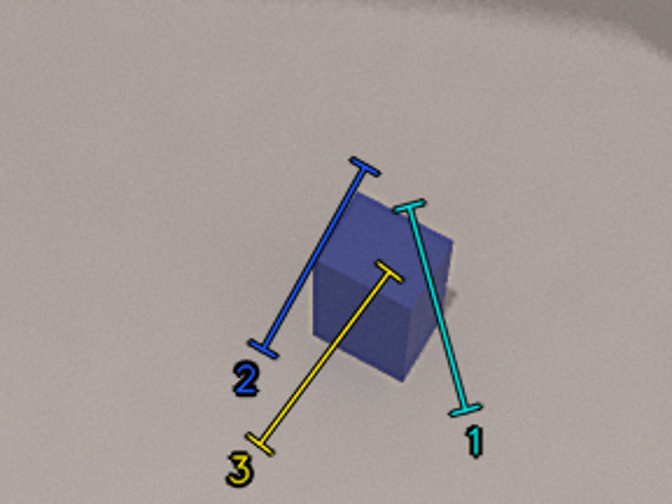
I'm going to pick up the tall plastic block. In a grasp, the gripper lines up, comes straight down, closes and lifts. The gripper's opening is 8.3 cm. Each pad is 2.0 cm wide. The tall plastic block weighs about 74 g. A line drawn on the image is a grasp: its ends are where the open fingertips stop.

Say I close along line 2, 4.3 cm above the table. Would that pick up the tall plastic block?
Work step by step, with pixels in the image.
Open fingertips: (263, 349) and (365, 166)
Way in: clear.
The fingers overlap it by 2.4 cm from their tips.
Width at the pads: 3.1 cm
Once gripped, the pads press on it head-on.
Weight: about 74 g
Center of mass: (380, 289), 1.9 cm horizontally from the middle of where it's gripped
The pads can hold that.
Answer: Yes
